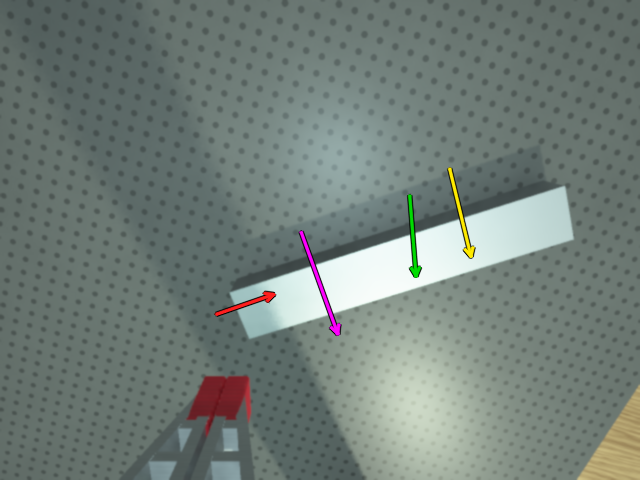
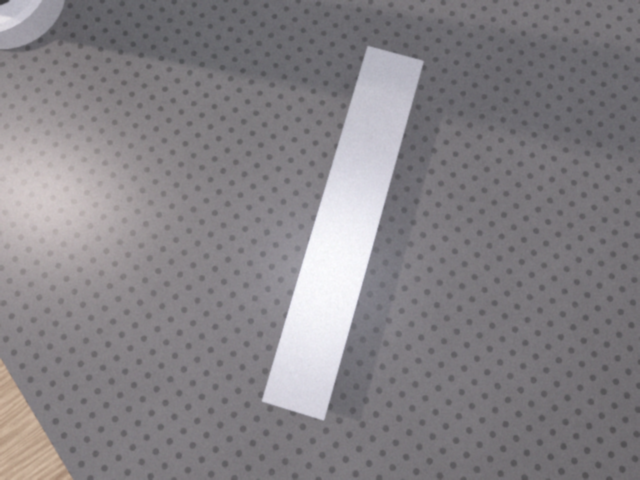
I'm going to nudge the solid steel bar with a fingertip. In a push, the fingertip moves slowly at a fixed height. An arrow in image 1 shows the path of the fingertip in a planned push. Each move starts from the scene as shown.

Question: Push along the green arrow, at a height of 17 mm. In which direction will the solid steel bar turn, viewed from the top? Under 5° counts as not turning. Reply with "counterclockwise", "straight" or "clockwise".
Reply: clockwise

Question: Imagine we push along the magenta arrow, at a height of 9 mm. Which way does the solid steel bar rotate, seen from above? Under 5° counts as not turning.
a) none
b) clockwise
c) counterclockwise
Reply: c

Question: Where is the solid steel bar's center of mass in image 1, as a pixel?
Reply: (395, 260)
